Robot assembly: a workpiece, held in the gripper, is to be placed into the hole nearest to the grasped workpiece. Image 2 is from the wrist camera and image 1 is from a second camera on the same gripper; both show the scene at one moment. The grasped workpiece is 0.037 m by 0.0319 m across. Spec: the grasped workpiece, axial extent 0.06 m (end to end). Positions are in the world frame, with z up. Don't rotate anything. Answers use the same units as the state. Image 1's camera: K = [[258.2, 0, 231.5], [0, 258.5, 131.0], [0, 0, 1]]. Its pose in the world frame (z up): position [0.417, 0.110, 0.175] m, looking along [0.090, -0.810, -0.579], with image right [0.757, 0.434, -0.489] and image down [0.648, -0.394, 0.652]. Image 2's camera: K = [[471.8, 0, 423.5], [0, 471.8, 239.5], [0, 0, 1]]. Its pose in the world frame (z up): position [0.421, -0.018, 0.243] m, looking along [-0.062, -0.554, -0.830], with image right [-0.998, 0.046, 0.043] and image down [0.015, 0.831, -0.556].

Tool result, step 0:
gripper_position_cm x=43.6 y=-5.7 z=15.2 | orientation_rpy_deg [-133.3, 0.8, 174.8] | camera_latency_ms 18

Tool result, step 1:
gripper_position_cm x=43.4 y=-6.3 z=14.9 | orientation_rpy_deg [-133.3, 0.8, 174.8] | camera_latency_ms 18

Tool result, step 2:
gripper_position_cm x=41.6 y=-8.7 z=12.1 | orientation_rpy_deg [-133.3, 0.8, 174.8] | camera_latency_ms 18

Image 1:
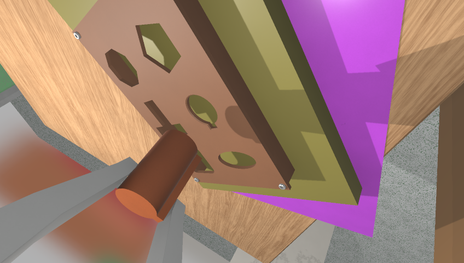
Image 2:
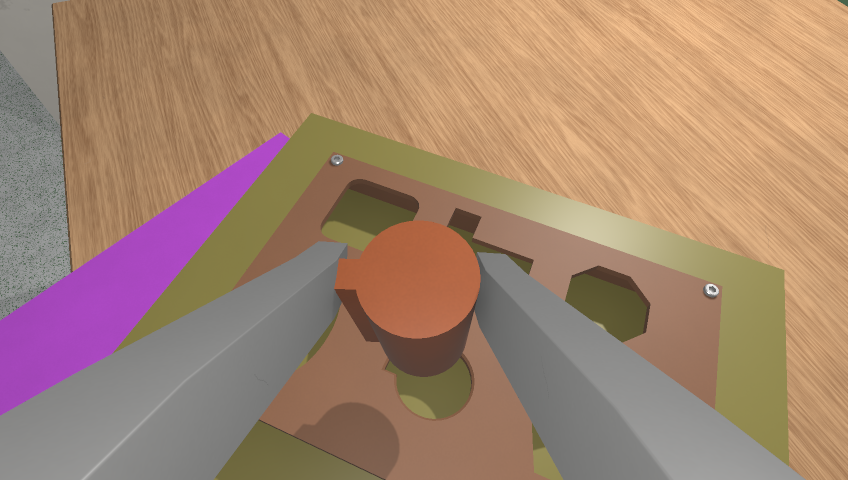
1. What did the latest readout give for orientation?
[-133.3, 0.8, 174.8]
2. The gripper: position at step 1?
x=43.4 y=-6.3 z=14.9
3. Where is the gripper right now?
x=41.6 y=-8.7 z=12.1
